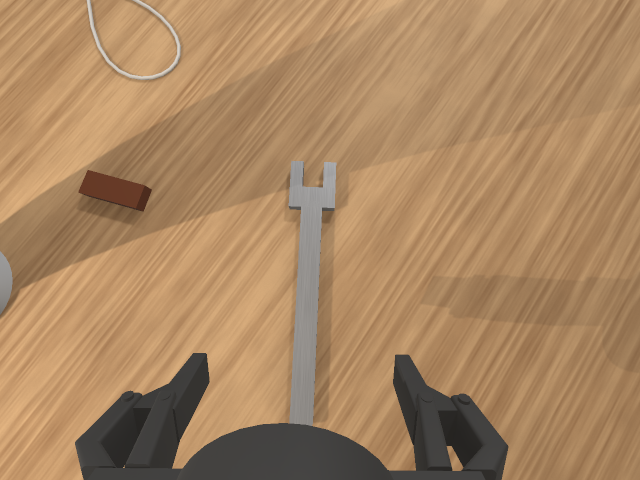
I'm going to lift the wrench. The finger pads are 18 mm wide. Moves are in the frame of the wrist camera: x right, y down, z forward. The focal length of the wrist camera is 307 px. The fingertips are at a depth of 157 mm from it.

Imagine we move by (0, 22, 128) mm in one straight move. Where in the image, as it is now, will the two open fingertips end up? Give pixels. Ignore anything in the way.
(258, 334) and (361, 335)

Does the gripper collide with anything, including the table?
Yes.

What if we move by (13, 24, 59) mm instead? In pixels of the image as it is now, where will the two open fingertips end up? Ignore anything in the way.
(257, 366) and (392, 367)

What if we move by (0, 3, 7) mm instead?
(212, 368) and (390, 370)

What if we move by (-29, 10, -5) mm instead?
(146, 392) and (337, 394)

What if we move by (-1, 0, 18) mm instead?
(218, 355) and (385, 356)
